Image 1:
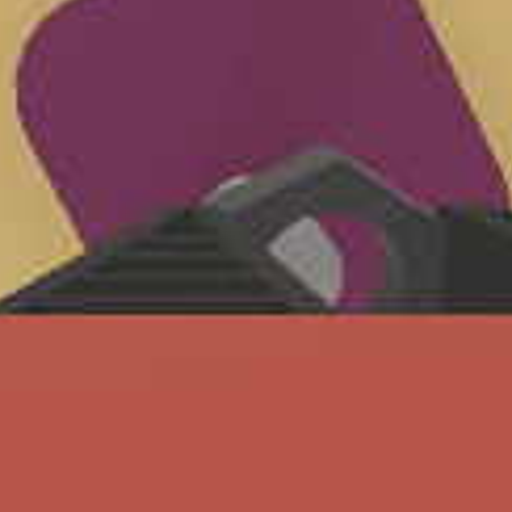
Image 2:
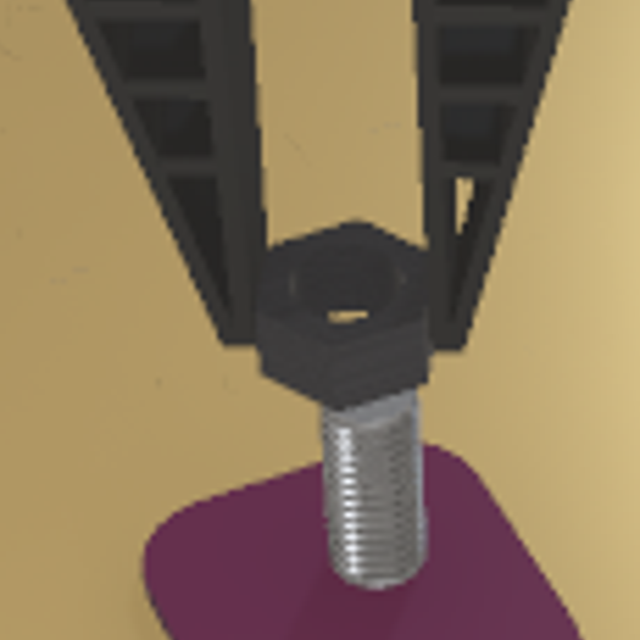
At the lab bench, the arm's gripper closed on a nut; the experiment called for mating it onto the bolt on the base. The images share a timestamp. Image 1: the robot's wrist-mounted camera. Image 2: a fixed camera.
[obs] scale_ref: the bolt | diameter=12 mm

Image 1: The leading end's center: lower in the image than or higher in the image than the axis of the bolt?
higher

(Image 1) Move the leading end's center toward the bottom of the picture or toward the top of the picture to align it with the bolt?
down
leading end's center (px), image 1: (313, 262)
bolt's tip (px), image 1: (283, 277)
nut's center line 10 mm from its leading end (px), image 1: (330, 284)
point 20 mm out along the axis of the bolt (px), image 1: (314, 323)
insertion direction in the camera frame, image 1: [0.00, -0.19, 0.98]
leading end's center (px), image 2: (350, 348)
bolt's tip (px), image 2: (368, 390)
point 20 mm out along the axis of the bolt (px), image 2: (360, 260)
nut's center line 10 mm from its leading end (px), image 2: (345, 283)
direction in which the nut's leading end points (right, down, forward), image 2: [0.02, 0.75, 0.66]
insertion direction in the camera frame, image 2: [0.02, 0.75, 0.66]
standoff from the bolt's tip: 10 mm
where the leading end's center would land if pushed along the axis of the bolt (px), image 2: (353, 409)
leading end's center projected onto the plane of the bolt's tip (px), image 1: (298, 243)

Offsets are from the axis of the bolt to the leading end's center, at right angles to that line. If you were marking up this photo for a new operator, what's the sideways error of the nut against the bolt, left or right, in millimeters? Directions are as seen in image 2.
Left, 2 mm
